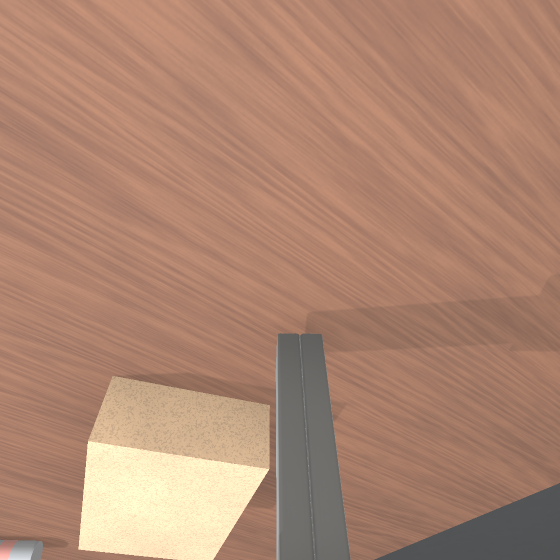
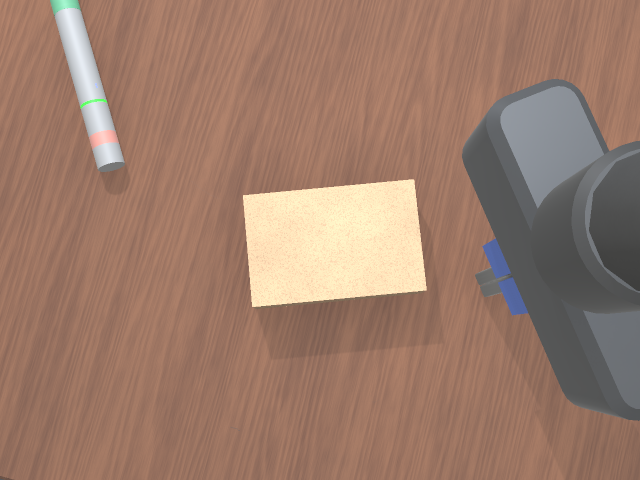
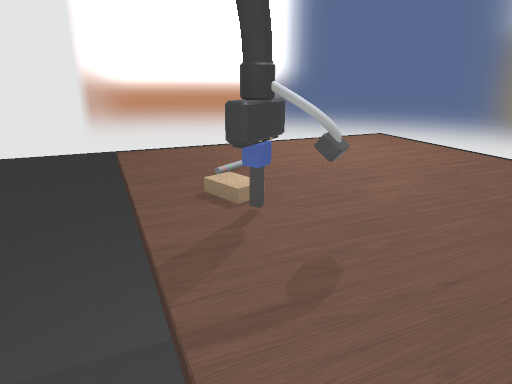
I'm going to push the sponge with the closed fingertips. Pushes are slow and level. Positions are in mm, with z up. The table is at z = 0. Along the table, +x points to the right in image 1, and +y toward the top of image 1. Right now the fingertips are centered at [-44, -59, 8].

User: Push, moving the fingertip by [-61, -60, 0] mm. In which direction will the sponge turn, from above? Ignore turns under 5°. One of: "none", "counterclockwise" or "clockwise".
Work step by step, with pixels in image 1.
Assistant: The push goes from [298, 350] to [152, 447].
In image 1, it goes mostly left.
The center of mass is at [168, 481]. Projected to the push's height, it's at [170, 468].
The push's line passes above the center of mass.
Pushing left, above the center of mass, turns it counterclockwise.
Answer: counterclockwise

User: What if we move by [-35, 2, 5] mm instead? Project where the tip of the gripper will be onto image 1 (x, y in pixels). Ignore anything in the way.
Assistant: [191, 360]

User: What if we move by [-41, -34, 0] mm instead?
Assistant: [190, 411]
